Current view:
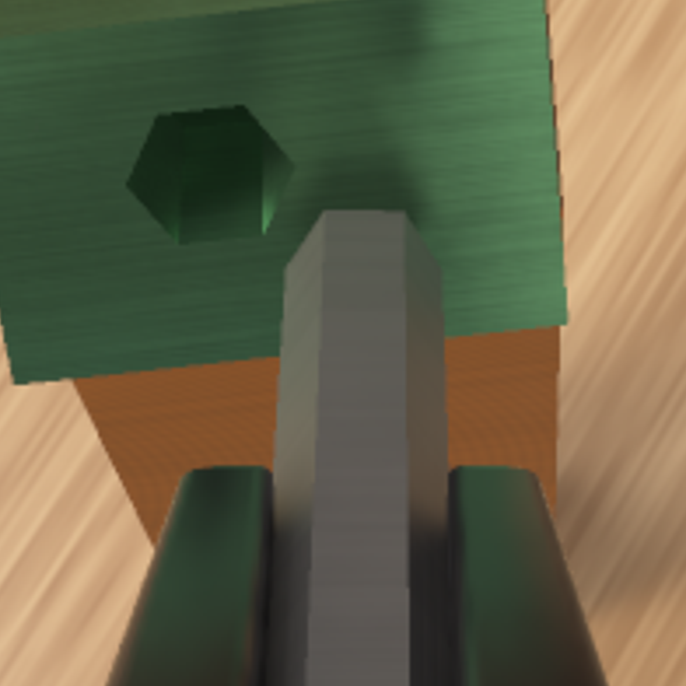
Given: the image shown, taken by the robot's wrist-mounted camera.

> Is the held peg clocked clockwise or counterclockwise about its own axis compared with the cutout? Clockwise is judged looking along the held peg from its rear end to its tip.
clockwise
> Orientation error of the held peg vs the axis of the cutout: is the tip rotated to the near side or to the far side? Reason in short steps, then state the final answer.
If it were straight, the held peg would be seen about 30° from end-on
It's seen about 32° from end-on
Its rear end leans 32 - 30 = 2° to the far side, so its tip points to the near side
So: near side
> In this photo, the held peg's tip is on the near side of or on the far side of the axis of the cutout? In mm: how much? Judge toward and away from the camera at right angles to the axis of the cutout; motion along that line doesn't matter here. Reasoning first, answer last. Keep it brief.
Tip at (364, 264), cutout at (210, 176)
Gap along the axis ≈ 3.0 mm
Pushed straight in, it lands at (362, 241)
Its miss has a component of 69.4 px to the far side
Scale that way ≈ 13.39 px/mm
Offset = 69.4 / 13.39 = 5.2 mm
So: 5.2 mm to the far side
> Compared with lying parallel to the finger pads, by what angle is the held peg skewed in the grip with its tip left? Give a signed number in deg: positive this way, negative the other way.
0
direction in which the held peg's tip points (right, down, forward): [0.00, -0.53, 0.85]
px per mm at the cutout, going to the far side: 13.6
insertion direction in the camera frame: [-0.05, -0.50, 0.86]
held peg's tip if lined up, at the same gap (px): (210, 198)
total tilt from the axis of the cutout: 3 degrees
